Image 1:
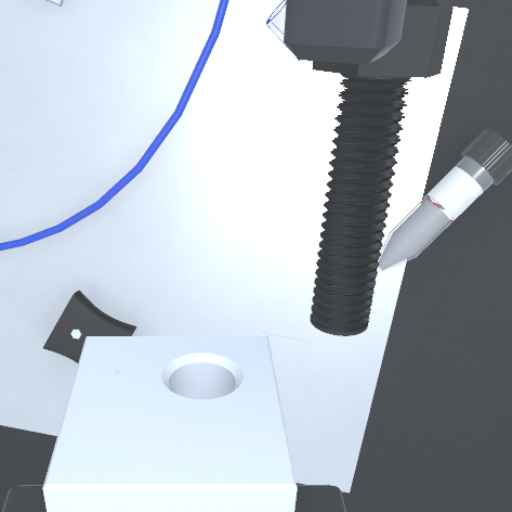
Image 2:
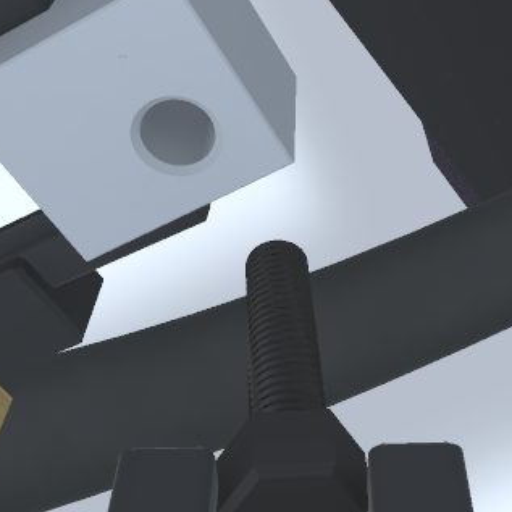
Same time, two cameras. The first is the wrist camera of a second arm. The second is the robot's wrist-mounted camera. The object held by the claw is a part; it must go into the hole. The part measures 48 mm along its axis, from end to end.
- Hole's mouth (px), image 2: (176, 137)
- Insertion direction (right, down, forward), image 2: [-0.02, -0.58, 0.81]
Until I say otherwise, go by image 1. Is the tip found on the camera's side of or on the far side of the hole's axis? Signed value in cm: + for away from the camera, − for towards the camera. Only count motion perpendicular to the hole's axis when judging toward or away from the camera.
0.7
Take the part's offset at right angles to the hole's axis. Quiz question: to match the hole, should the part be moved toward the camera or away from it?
Toward it
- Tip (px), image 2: (276, 264)
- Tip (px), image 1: (338, 323)
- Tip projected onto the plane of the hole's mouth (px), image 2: (278, 235)
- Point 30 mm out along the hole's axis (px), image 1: (203, 203)
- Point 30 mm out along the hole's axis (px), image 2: (148, 256)
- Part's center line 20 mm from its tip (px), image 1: (356, 207)
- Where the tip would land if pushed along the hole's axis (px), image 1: (333, 361)
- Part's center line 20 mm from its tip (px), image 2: (283, 350)
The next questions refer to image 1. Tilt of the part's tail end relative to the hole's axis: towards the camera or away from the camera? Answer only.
Away
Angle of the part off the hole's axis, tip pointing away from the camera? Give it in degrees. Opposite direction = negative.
-4.0
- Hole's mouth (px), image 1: (202, 374)
